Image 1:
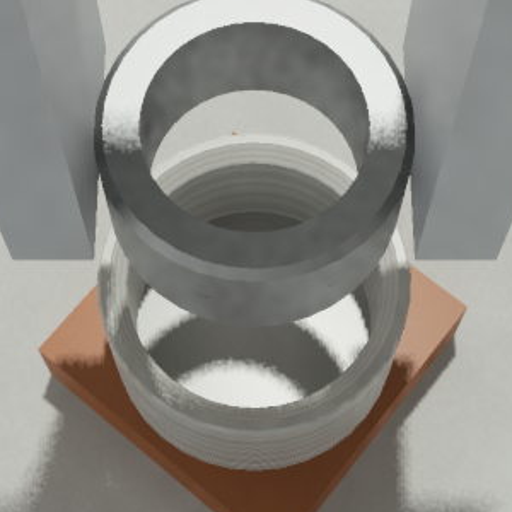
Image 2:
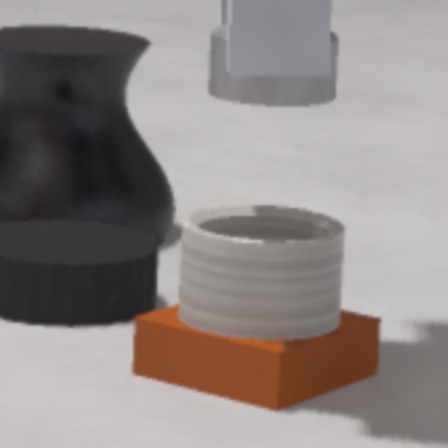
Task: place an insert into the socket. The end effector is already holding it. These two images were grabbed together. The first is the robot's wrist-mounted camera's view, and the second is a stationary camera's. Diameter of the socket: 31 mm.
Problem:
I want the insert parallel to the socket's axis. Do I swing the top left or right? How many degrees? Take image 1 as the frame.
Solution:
left, 0.1°
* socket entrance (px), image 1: (254, 275)
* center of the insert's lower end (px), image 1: (254, 184)
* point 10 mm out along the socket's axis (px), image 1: (254, 248)
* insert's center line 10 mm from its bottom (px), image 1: (254, 144)
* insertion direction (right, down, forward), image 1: [0.00, 0.42, 0.91]
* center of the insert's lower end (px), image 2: (271, 94)
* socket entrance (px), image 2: (264, 222)
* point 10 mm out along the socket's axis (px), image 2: (266, 180)
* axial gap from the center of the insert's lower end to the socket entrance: 30.3 mm
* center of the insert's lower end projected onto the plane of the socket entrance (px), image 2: (264, 222)
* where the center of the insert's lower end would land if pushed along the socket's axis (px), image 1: (254, 277)
